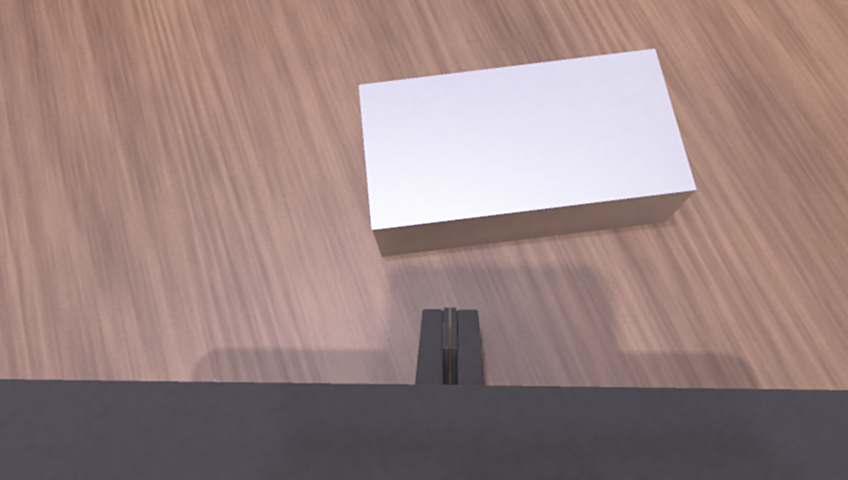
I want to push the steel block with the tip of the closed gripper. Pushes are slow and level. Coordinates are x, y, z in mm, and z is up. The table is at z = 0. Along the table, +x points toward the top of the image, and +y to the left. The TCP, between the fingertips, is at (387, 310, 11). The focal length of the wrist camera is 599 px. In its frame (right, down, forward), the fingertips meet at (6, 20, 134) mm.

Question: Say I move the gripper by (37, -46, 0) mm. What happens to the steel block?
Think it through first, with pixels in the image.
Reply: The push goes from (450, 331) to (640, 178).
In the image, it goes mostly right.
The center of mass is at (515, 155).
The push's line passes below the center of mass.
Pushing right, below the center of mass, turns it counterclockwise.
Answer: It slides, and turns counterclockwise by about 15° (seen from above).
